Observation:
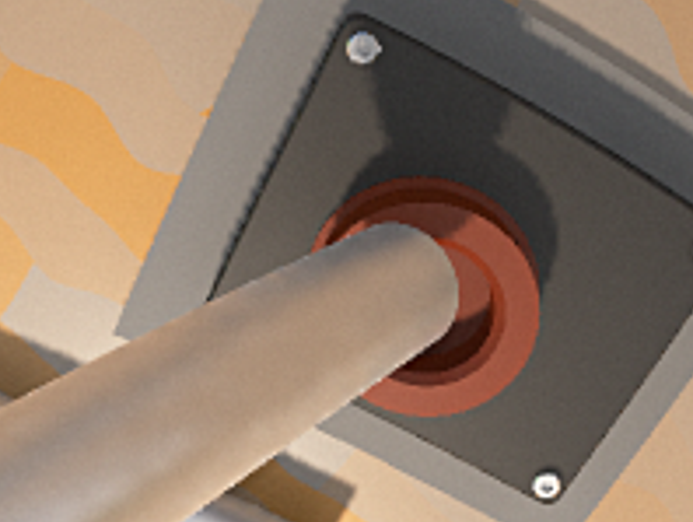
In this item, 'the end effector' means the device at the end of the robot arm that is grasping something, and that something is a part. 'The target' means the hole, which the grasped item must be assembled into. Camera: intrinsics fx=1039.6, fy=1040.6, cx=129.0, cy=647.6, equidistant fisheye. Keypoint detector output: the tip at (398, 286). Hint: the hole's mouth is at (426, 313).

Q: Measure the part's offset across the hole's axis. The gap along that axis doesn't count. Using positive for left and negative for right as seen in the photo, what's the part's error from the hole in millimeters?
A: +4.5 mm

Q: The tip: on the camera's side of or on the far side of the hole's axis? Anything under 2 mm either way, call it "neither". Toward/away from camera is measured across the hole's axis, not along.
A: Camera's side

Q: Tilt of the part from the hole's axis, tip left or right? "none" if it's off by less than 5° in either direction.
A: Right

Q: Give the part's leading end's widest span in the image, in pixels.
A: 131

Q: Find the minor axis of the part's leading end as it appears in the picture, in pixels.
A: 109

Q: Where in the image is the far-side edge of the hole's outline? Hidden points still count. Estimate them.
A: (433, 377)

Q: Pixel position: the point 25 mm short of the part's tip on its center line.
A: (328, 326)

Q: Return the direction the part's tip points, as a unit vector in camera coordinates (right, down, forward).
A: [0.63, -0.51, 0.58]

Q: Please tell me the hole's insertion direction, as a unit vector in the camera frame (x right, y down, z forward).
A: [0.20, -0.62, 0.76]

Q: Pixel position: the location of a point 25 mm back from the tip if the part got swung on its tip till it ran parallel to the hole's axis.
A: (403, 337)

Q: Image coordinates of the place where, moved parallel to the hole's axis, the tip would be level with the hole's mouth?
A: (396, 257)

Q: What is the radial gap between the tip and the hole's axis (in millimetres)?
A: 12.8
